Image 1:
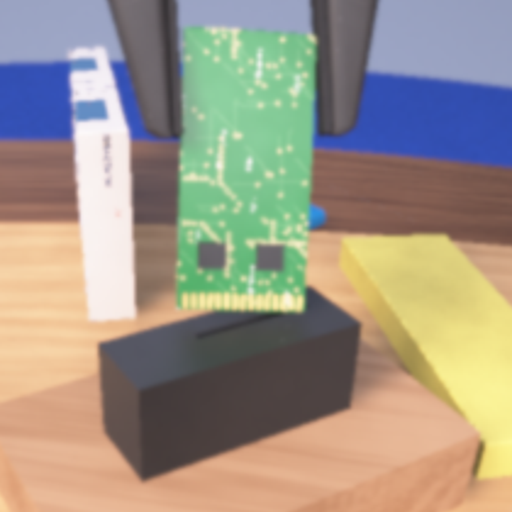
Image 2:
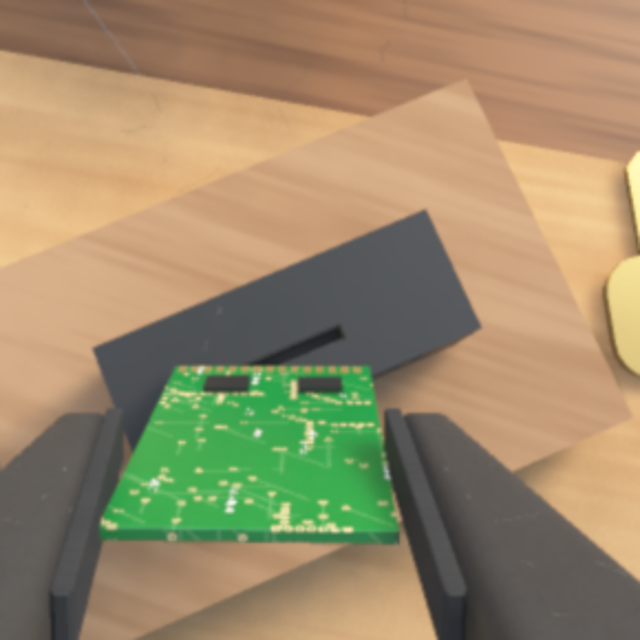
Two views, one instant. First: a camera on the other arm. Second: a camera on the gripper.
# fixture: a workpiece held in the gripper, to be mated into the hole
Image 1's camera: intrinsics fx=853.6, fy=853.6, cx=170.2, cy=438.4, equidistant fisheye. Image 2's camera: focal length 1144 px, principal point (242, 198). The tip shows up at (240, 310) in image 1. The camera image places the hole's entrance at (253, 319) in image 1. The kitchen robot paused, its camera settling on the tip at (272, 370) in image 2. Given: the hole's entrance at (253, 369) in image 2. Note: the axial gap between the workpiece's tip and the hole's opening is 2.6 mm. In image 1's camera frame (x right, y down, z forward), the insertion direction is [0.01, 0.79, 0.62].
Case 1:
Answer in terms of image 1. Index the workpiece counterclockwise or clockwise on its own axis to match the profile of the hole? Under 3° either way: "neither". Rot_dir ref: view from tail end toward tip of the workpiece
Counterclockwise
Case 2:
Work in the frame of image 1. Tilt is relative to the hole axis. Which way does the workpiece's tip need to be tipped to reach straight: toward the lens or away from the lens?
Away from the lens, by 20°.
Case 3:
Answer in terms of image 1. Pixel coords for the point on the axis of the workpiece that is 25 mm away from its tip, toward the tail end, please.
(244, 207)
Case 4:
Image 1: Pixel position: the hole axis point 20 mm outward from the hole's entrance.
(256, 245)
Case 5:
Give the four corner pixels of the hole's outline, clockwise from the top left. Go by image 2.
(161, 401), (338, 326), (343, 337), (166, 412)
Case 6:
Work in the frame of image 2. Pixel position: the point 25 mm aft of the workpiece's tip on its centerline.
(265, 415)
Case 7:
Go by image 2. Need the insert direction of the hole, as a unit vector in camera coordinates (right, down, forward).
[0.00, 0.24, 0.97]
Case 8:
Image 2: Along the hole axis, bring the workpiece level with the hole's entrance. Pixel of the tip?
(272, 372)
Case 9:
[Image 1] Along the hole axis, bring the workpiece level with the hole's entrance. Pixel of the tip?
(240, 319)
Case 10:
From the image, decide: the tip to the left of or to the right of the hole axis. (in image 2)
Right
